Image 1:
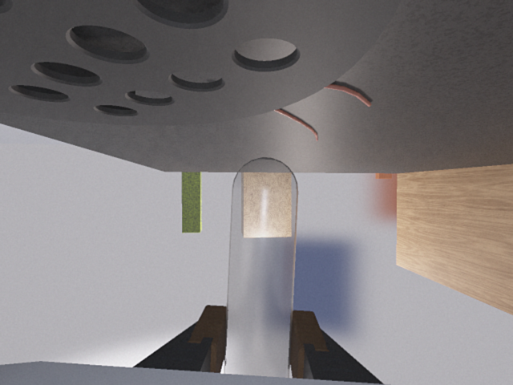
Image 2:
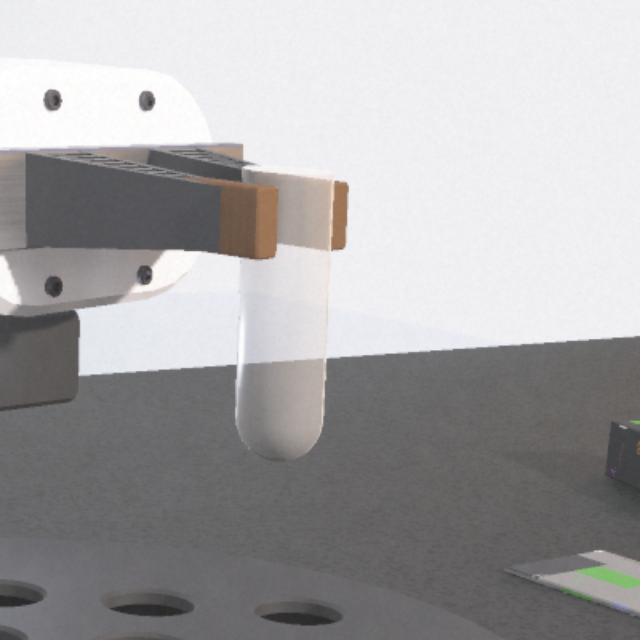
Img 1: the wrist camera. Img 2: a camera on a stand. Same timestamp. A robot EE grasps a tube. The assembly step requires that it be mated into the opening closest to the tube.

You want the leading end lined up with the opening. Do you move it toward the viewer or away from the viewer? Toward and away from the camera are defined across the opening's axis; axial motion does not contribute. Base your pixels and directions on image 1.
away
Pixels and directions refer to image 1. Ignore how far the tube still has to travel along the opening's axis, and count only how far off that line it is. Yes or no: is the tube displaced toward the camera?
Yes
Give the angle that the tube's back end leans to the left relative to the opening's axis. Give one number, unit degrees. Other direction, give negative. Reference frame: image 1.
3
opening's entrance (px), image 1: (265, 57)
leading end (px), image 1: (266, 158)
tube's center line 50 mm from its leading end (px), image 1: (259, 315)
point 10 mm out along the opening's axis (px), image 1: (265, 86)
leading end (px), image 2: (278, 459)
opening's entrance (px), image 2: (298, 610)
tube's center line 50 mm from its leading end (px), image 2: (285, 249)
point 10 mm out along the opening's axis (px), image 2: (301, 571)
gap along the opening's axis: 36.0 mm
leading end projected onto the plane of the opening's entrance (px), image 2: (268, 602)
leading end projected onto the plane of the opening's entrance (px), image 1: (266, 42)
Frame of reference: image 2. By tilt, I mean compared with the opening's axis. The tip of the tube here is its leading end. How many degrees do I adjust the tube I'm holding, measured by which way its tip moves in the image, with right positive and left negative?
-2°
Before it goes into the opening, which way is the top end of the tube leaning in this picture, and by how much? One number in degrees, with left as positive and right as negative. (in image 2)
2°
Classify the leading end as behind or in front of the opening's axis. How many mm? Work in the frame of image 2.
behind, 5.3 mm
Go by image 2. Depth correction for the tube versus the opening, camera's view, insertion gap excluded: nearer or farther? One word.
nearer
